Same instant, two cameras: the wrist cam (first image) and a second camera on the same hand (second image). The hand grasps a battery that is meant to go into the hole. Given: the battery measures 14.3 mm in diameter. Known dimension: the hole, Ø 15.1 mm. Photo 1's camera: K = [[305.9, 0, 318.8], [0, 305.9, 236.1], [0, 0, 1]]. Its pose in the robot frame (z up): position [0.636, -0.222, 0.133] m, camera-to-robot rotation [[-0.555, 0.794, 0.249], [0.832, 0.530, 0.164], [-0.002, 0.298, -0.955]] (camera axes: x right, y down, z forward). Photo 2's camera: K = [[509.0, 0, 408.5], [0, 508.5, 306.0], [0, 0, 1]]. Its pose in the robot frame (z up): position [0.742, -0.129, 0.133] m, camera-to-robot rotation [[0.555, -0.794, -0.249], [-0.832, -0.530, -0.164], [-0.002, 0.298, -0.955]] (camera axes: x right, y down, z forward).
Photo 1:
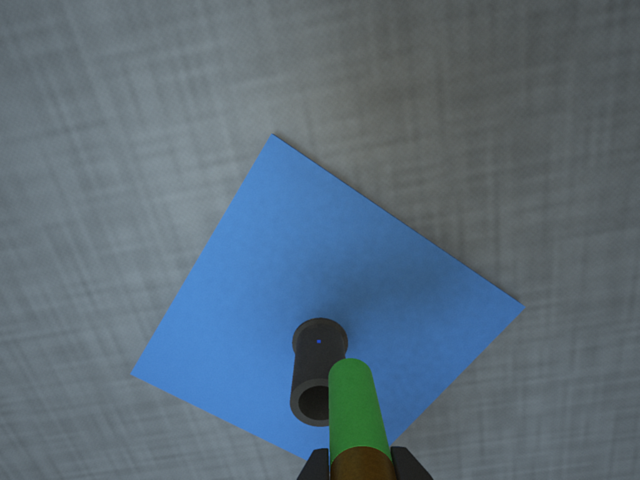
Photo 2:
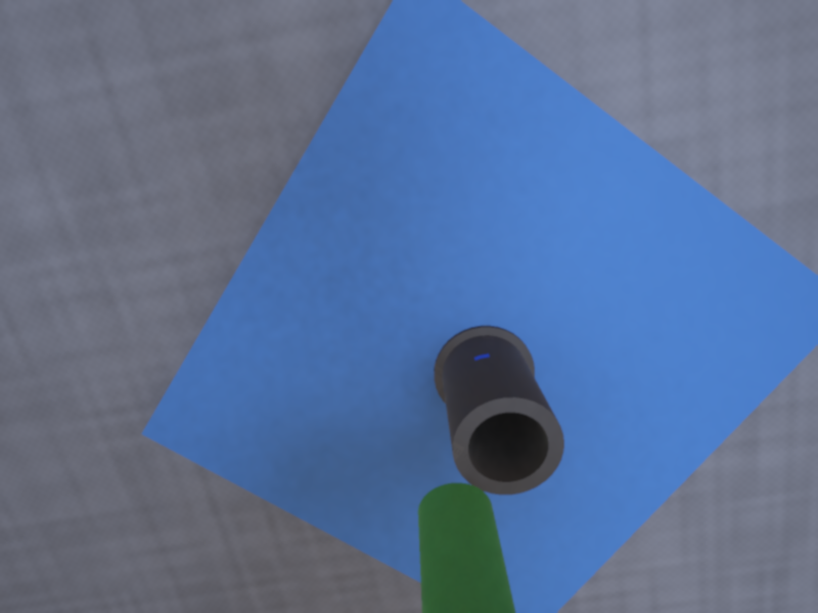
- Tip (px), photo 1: [350, 377]
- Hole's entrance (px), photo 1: [320, 403]
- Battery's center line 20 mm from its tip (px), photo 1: [356, 426]
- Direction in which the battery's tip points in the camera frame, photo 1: [0.02, -0.20, 0.98]
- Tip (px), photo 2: [454, 510]
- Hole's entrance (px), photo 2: [508, 447]
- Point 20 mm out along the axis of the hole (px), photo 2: [532, 523]
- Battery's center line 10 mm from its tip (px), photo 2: [460, 554]
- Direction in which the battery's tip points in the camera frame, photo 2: [-0.02, -0.39, 0.92]
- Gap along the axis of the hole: 2 mm
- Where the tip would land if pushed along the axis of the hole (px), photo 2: [454, 504]
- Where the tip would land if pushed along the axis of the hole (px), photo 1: [349, 373]
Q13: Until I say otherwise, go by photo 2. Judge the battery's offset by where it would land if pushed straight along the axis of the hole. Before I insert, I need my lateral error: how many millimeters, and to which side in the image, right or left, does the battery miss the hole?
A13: 12 mm, left
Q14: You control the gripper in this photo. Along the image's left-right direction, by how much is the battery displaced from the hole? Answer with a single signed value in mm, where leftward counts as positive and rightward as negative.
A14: +12 mm
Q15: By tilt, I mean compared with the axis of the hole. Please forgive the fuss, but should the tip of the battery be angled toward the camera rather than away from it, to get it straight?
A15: No
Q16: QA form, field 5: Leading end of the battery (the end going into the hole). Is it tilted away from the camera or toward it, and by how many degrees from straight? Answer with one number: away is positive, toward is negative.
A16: -6°
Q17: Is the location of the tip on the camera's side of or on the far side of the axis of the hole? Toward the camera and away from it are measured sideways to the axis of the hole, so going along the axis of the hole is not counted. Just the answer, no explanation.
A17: Far side
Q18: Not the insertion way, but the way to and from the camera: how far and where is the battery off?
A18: 10 mm too far from the camera
